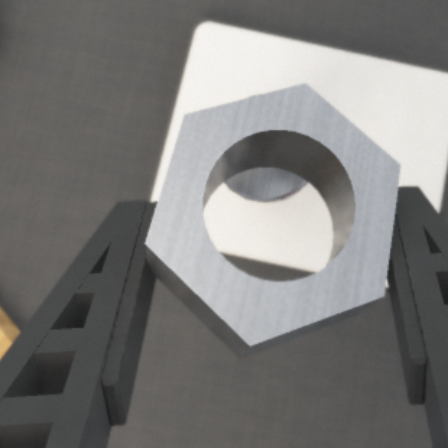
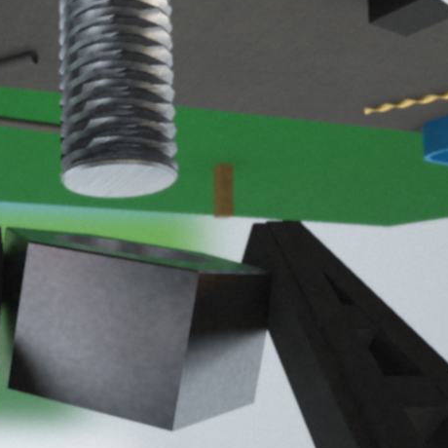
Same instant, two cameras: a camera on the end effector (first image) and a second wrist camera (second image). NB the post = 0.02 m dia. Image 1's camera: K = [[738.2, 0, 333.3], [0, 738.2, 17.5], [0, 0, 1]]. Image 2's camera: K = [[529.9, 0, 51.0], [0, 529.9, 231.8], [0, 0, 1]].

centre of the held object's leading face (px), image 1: [267, 232]
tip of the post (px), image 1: [266, 146]
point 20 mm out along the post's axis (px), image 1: [262, 137]
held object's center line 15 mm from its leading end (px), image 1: [278, 205]
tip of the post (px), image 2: [118, 182]
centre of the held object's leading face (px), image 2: [131, 247]
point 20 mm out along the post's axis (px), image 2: [121, 303]
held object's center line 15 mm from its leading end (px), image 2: [114, 355]
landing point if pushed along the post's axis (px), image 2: [129, 151]
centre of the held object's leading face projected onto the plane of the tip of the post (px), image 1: [269, 228]
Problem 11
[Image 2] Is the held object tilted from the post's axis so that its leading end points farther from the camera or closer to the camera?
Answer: closer
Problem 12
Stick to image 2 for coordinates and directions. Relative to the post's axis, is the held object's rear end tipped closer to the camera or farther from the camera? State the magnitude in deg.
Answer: farther, 15°
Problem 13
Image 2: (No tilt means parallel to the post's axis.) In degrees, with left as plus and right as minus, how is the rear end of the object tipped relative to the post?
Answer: +10°
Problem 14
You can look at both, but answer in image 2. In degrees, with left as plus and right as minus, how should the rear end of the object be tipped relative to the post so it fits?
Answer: -10°
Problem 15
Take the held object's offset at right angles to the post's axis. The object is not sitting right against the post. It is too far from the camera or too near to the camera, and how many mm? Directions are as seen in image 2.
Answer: Too near to the camera, by 14.1 mm.
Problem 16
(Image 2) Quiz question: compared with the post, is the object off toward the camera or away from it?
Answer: Toward it
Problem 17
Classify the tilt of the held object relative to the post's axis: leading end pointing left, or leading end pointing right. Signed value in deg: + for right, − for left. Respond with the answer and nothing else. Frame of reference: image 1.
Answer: -7
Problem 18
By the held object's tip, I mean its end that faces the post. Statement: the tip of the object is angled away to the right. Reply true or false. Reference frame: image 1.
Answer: false
